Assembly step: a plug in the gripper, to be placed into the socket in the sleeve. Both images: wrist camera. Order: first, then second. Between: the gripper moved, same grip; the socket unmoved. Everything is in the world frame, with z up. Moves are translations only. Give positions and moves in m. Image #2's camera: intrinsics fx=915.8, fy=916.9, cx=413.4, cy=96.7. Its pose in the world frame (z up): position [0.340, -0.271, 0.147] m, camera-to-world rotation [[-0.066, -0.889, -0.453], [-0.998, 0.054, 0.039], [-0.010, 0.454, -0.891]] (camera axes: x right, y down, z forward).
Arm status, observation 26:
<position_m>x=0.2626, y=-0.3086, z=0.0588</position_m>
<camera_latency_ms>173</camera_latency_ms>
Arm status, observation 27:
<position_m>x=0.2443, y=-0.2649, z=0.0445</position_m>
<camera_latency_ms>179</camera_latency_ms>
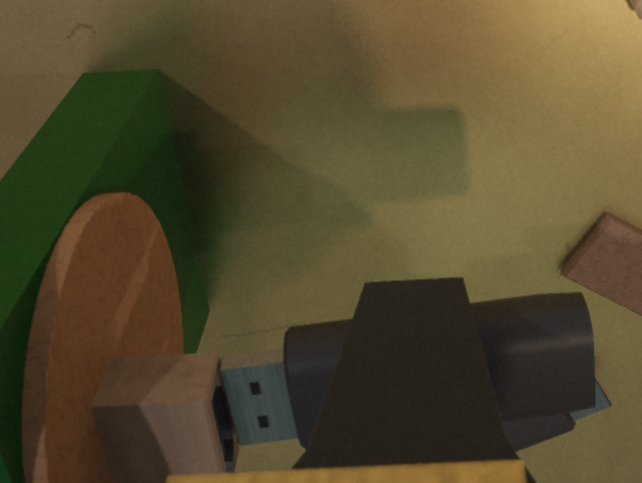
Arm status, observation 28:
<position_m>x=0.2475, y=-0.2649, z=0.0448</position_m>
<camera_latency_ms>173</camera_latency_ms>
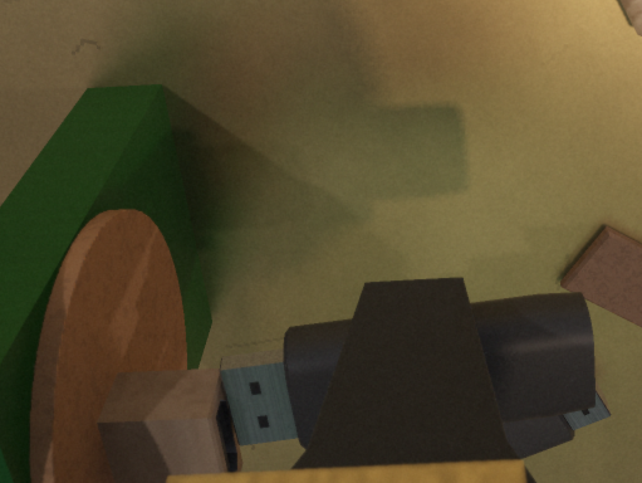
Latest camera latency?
173 ms
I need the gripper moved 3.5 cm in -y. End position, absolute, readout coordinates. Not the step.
x=0.2475, y=-0.2999, z=0.0448
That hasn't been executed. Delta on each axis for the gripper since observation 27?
x=0.0032, y=0.0000, z=0.0003
